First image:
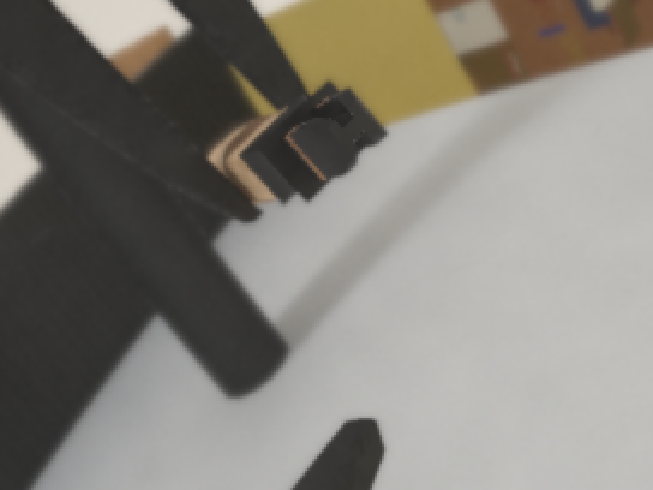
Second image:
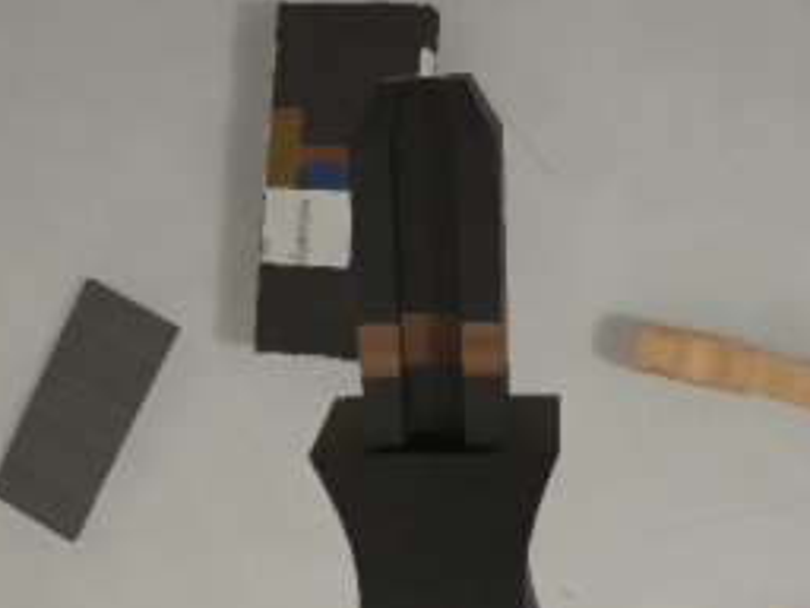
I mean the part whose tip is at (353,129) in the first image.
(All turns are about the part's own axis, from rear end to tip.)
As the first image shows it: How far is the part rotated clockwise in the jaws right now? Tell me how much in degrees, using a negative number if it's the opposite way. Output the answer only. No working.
3.4
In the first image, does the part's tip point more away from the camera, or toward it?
toward
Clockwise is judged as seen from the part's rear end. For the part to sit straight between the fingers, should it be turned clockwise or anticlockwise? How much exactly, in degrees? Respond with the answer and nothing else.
3.4° clockwise
